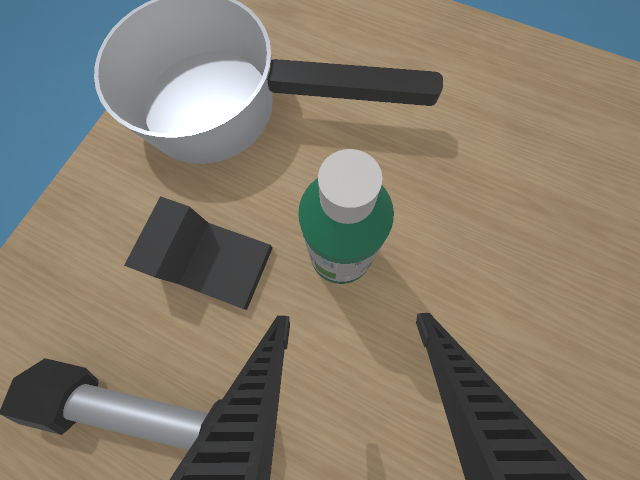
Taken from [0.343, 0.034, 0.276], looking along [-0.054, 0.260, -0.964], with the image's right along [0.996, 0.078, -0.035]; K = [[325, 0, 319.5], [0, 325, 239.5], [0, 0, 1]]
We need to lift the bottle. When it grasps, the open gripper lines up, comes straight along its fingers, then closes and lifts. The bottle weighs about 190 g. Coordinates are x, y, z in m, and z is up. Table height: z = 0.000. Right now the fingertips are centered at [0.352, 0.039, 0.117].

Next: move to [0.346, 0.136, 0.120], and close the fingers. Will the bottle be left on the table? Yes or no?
No

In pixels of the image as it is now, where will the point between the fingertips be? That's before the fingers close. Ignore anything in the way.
[350, 135]
